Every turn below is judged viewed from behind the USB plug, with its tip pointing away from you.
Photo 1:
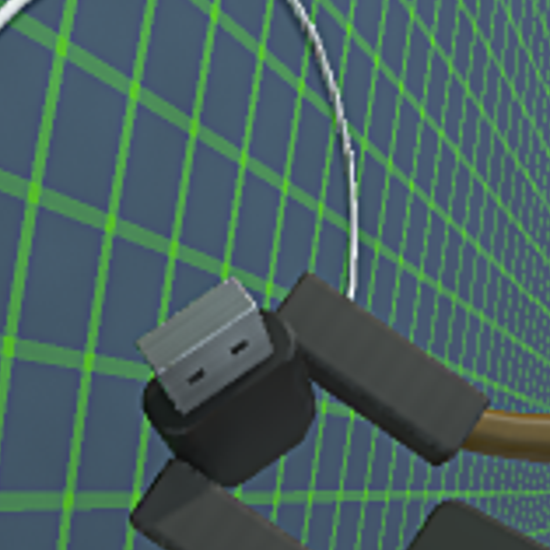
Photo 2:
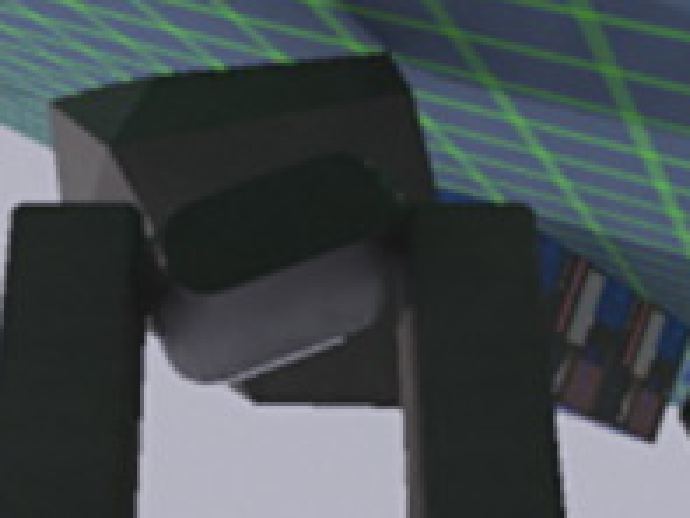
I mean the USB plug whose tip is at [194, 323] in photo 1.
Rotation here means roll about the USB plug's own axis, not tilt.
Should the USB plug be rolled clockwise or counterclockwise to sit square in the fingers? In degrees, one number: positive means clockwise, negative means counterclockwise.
21
